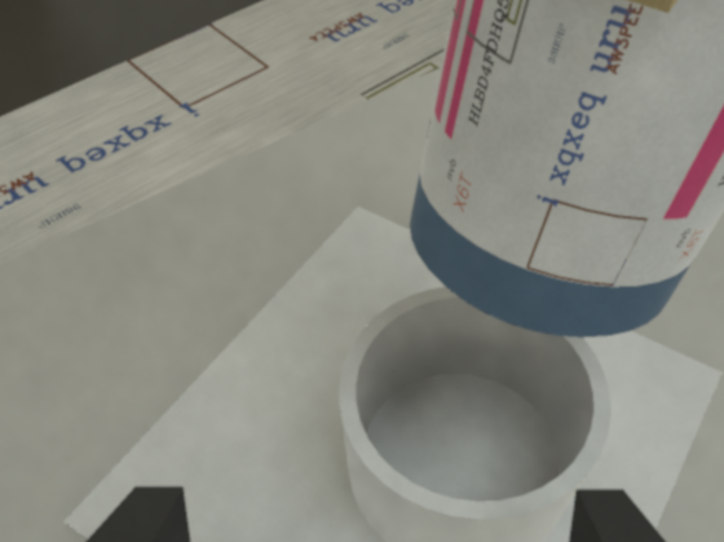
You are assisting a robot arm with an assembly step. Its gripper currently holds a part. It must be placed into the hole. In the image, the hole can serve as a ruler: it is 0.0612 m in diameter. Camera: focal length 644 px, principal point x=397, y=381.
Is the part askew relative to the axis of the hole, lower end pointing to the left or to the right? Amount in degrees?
left, 5 degrees
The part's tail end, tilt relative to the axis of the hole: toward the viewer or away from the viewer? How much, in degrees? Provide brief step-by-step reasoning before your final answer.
Lower end at x=537, y=251
30 mm back along its center line: x=588, y=121
If it were straight, that would be at x=569, y=136
The difference has a component of 22.5 px away from the viewer
At about 3.41 px/mm, that's 22.5 / 3.41 = 6.6 mm
Its tail end leans asin(6.6 / 30) = 13° that way, so its lower end points toward the viewer
So: away, 13 degrees
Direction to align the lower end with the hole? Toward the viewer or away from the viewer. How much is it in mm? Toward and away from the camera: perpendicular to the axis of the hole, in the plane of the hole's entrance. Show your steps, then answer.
Lower end at x=537, y=251, hole at x=474, y=389
Gap along the axis ≈ 36.2 mm
Pushed straight in, it lands at x=511, y=345
Its miss has a component of 51.1 px away from the viewer
Scale that way ≈ 3.14 px/mm
Offset = 51.1 / 3.14 = 16.3 mm
So: toward, 16.3 mm
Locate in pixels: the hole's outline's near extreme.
x=446, y=496
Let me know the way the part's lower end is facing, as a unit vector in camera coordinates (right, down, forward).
[-0.16, 0.67, 0.73]
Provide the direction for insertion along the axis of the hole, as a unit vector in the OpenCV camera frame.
[-0.01, 0.53, 0.85]
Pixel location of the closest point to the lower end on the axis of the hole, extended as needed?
x=492, y=300
